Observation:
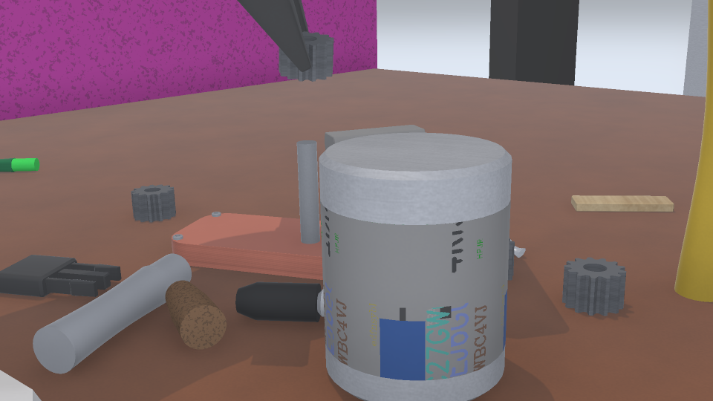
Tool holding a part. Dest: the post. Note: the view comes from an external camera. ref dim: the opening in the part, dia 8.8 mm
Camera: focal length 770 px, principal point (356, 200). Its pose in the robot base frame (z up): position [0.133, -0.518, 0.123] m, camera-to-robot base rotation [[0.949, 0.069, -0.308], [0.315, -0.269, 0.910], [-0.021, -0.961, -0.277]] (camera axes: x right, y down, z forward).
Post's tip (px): (306, 142)
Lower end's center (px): (306, 73)
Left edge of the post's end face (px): (296, 142)
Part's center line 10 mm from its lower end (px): (306, 49)
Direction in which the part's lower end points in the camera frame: [-0.04, 0.89, 0.45]
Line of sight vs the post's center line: 78°
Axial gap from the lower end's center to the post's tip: 29 mm
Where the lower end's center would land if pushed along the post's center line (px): (308, 141)
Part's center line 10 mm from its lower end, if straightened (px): (305, 49)
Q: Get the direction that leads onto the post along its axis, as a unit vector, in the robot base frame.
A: [0.00, 0.00, -1.00]
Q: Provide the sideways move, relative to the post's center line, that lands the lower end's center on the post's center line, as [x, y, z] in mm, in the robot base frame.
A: [-0.4, -1.4, 0.0]
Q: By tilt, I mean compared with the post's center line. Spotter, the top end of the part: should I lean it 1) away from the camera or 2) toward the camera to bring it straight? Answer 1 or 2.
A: 1
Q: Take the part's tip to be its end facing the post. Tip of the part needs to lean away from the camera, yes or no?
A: No
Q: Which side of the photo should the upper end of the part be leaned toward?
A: The left.
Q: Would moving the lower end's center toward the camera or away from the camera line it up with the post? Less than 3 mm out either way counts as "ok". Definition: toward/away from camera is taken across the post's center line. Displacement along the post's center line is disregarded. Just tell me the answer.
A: ok
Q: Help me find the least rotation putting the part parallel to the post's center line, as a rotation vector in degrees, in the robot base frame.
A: [-9, -7, 0]
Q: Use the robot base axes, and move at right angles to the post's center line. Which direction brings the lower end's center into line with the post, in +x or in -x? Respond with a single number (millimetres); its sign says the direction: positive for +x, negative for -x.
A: 0
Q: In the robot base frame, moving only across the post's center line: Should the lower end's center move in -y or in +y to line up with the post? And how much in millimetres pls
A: 1 mm -y
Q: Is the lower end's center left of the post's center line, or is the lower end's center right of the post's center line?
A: Right
